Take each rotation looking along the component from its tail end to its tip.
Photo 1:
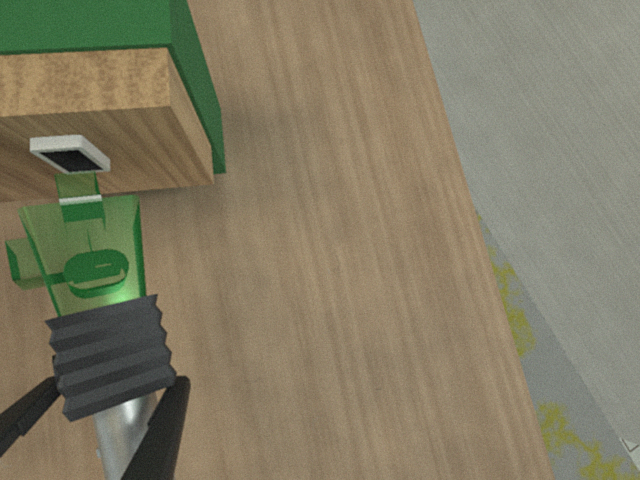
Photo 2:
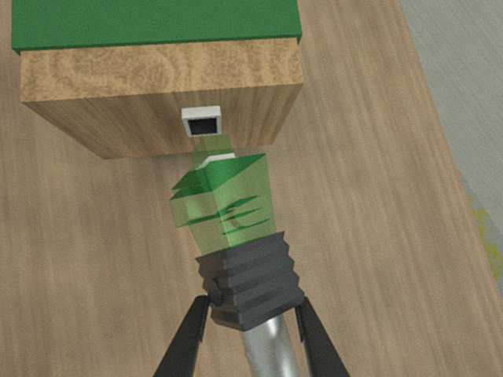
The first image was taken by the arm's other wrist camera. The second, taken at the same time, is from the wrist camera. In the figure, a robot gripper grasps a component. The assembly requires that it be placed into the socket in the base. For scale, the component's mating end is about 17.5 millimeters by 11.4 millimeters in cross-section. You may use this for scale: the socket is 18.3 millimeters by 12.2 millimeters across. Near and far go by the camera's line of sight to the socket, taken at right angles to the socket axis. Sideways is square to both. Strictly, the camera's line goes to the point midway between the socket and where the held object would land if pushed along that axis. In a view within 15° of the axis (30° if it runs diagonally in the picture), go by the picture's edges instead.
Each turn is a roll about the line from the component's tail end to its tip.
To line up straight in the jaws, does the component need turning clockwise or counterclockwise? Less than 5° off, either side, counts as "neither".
Counterclockwise
